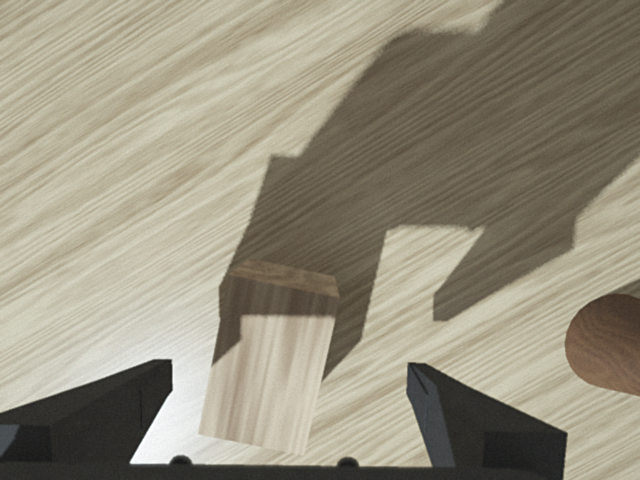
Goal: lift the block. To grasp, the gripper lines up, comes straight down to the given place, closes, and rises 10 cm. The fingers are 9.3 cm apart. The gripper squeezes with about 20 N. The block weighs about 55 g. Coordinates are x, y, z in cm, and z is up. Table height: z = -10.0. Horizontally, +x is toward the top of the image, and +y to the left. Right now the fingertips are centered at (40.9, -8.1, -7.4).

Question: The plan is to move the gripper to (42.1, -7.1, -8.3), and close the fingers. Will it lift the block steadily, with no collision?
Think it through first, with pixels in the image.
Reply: Open fingertips: (159, 337) and (378, 340)
Their height above the table: 1.7 cm
Way in: clear.
The fingers overlap it by 2.1 cm from their tips.
Width at the pads: 4.2 cm
Once gripped, the pads press on it about 5° from head-on.
Weight: about 55 g
Center of mass: (274, 346), 0.2 cm horizontally from the middle of where it's gripped
The pads can hold that.
Answer: Yes
